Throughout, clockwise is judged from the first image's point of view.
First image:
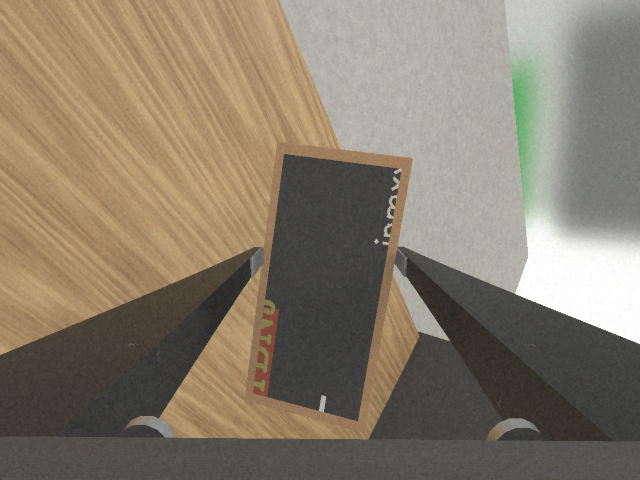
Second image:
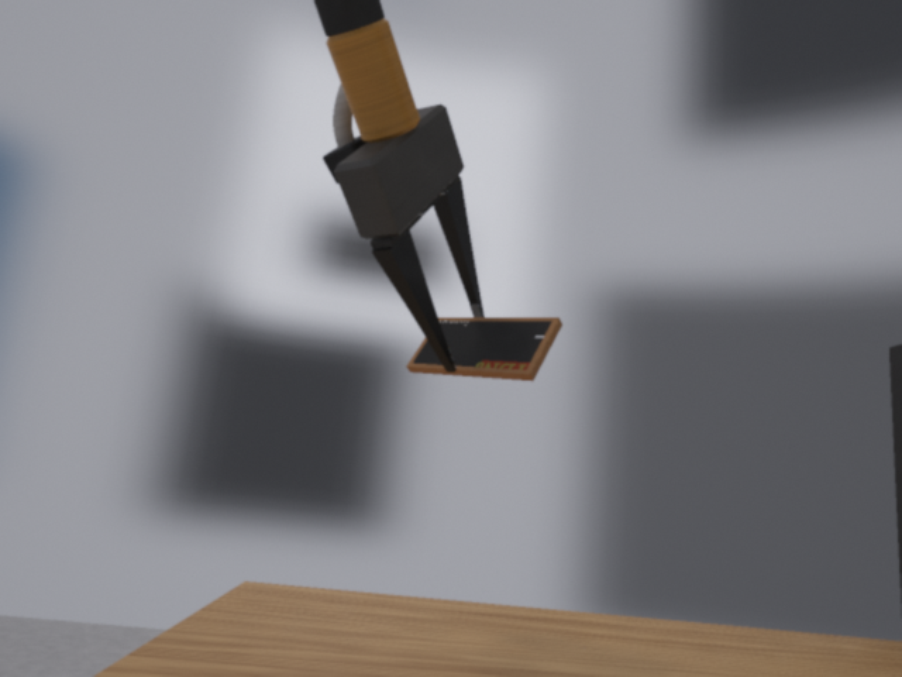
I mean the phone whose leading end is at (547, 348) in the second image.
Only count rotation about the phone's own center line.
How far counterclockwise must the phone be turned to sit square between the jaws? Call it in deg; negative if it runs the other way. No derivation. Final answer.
11
